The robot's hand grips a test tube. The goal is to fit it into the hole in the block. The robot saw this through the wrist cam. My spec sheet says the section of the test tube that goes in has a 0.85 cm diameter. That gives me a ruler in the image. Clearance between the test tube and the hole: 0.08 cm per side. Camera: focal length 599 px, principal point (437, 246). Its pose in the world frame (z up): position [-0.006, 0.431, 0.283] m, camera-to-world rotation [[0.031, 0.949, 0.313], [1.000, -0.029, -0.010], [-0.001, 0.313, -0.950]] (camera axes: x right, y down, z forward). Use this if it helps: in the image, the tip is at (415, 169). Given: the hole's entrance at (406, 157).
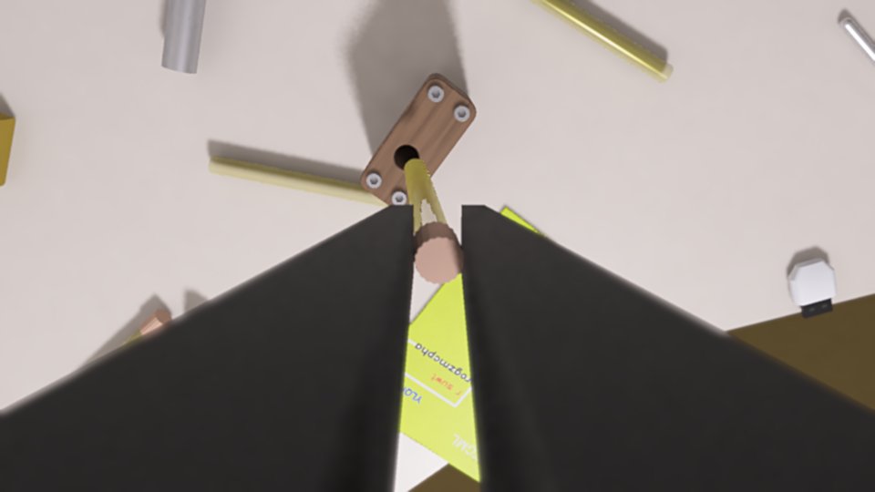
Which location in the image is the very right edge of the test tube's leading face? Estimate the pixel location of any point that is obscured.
(425, 169)

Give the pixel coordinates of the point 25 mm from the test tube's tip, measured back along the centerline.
(419, 184)

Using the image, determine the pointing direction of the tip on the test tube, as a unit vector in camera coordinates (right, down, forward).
[-0.09, -0.32, 0.94]

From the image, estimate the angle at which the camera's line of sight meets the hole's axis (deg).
10

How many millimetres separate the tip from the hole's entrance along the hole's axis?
Can't tell exactly when looking along the axis: probably 4 to 29 mm. A look from the side would help.

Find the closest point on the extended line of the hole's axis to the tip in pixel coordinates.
(403, 166)

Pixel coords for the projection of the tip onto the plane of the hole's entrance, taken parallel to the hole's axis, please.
(417, 160)

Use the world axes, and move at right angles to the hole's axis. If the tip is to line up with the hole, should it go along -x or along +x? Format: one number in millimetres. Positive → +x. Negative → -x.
-1.5

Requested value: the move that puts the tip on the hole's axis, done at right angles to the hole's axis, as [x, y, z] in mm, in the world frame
[-1.5, -4.2, 0.0]

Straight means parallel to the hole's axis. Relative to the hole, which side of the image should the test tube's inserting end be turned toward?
Right

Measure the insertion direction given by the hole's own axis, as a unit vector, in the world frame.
[0.00, 0.00, -1.00]

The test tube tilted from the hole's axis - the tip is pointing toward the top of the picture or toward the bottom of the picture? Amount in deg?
0°

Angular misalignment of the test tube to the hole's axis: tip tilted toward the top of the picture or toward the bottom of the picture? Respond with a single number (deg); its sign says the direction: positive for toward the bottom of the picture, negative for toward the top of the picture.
0

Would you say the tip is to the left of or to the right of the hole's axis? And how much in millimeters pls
4.2 mm right

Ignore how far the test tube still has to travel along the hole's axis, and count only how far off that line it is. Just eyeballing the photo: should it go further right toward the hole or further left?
It should go further left.

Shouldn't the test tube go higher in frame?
Yes

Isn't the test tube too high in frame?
No

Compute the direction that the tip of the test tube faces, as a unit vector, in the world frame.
[-0.01, -0.09, -1.00]
